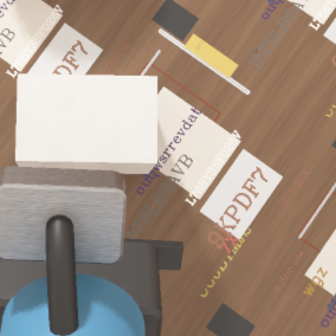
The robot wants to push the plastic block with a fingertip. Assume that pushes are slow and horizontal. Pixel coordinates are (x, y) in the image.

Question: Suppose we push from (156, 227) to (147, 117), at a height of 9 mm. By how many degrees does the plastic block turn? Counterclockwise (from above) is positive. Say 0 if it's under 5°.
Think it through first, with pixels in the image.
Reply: In the image, it goes mostly up.
The center of mass is at (86, 126). Projected to the push's height, it's at (85, 132).
The push's line passes right of the center of mass.
Pushing up, right of the center of mass, turns it counterclockwise.
Answer: 33
